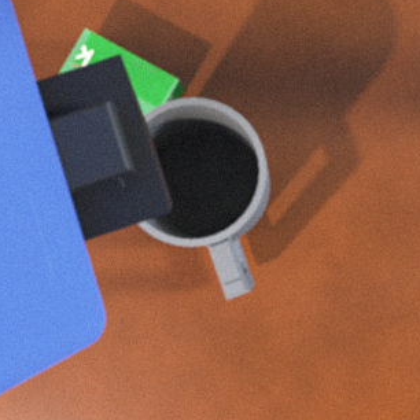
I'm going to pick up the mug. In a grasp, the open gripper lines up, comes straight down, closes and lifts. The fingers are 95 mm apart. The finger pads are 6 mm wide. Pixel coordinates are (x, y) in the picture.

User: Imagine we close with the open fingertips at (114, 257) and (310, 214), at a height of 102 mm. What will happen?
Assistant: It slips out as the fingers close.
